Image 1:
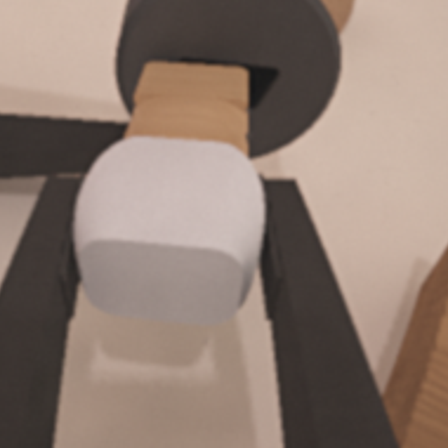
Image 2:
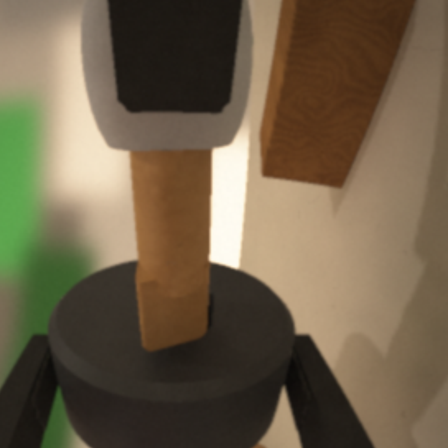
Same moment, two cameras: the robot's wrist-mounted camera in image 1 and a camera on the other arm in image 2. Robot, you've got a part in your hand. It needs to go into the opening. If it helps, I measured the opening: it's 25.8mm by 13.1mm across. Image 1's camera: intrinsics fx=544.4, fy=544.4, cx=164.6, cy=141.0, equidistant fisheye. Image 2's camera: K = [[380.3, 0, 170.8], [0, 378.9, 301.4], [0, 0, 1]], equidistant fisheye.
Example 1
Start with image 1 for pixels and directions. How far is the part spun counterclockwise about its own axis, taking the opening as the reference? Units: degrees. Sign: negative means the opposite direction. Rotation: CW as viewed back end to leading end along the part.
5.6
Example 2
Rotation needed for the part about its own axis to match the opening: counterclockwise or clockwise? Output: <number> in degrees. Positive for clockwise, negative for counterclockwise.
5.6
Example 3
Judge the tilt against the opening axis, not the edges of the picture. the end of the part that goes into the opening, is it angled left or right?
right
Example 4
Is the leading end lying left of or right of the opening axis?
left
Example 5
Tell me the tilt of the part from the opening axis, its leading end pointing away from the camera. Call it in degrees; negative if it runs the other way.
2.8
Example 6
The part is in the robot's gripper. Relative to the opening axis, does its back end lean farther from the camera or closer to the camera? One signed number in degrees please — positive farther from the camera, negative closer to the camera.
-2.8
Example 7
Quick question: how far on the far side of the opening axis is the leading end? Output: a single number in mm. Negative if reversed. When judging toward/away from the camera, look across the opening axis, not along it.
-3
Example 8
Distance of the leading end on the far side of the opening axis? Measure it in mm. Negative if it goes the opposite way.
-3
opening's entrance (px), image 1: (226, 86)
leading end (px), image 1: (195, 86)
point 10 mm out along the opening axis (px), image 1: (229, 106)
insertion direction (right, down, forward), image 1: [0.01, -0.59, 0.81]
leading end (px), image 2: (175, 311)
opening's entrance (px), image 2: (184, 306)
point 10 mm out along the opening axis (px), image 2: (185, 268)
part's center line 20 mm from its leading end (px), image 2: (173, 227)
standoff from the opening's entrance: 4 mm
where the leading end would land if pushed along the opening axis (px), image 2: (175, 325)
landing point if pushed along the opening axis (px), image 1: (195, 79)
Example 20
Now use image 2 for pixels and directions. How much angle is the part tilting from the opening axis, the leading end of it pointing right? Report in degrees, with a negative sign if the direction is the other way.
1.8
